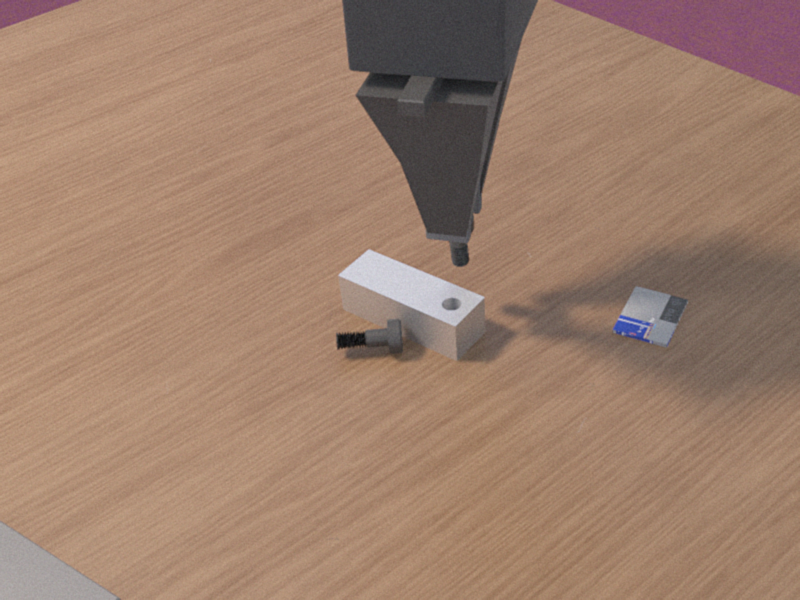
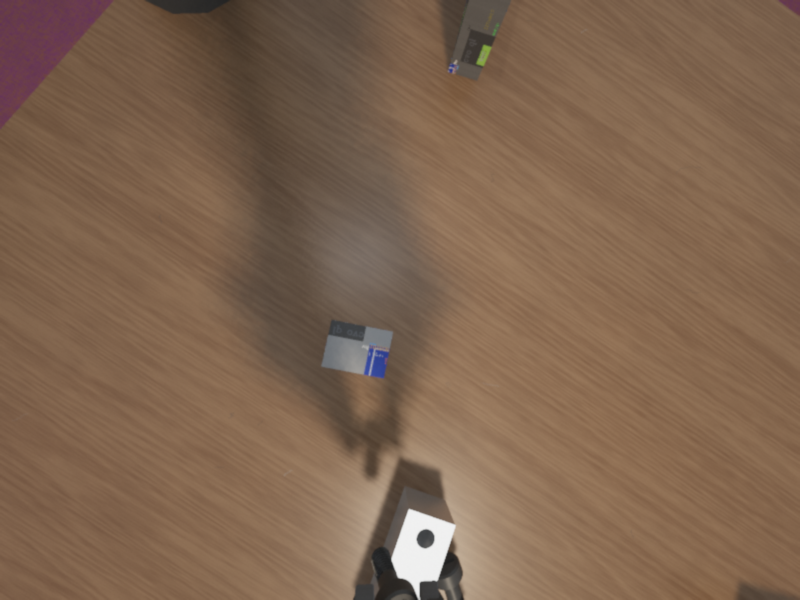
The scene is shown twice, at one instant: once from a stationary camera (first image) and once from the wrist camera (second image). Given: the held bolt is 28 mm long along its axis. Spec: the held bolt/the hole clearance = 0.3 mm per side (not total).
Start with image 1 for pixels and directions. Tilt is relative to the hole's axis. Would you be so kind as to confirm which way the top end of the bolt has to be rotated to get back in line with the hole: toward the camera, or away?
Away
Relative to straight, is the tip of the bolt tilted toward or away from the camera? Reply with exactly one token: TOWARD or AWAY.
AWAY
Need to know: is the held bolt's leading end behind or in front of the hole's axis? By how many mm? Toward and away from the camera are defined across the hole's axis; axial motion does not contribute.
behind, 19.6 mm
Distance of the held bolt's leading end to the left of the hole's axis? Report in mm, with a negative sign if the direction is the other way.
-4.8
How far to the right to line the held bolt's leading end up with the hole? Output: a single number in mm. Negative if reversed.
-4.8
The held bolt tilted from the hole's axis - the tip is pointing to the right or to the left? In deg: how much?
right, 3°
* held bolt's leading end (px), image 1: (460, 260)
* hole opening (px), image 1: (451, 304)
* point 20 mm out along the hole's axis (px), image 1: (449, 267)
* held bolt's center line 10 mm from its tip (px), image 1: (458, 245)
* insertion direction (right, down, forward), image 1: [0.07, 0.76, 0.65]
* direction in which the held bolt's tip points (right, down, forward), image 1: [0.12, 0.60, 0.79]
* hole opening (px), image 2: (425, 538)
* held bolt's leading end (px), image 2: (380, 556)
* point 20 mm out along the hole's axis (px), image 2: (434, 574)
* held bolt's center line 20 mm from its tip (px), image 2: (393, 596)
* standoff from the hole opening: 7.9 mm
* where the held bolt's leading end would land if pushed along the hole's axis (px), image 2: (379, 543)
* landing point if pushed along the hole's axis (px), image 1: (461, 274)
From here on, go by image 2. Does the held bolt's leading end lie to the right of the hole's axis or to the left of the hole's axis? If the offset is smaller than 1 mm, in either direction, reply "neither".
left
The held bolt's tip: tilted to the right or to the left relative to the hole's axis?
left
